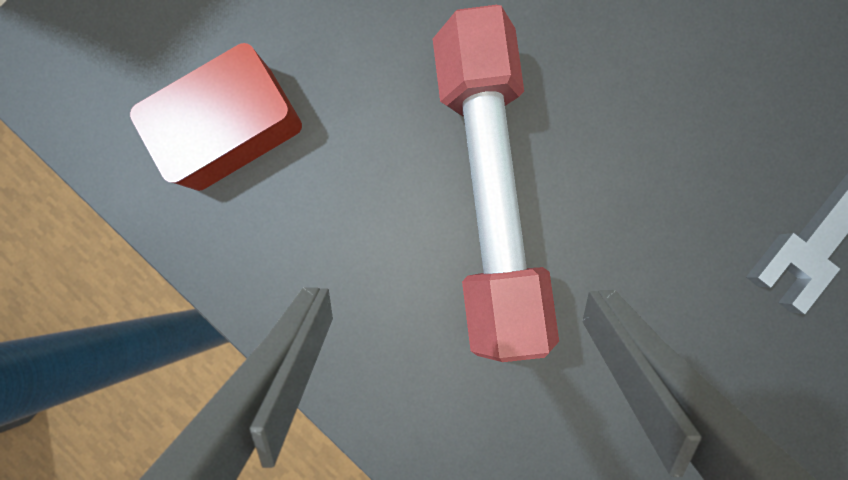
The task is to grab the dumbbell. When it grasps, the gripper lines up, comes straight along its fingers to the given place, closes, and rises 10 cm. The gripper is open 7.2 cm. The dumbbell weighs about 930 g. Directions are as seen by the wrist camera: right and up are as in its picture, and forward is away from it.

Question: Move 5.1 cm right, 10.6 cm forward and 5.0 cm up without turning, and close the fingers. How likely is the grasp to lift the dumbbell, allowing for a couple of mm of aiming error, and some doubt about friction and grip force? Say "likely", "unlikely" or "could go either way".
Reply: could go either way

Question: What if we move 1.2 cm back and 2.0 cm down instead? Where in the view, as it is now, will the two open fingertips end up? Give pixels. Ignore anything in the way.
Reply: (320, 391) and (606, 396)

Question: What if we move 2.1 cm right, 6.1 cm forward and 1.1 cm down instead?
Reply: (411, 304) and (571, 305)
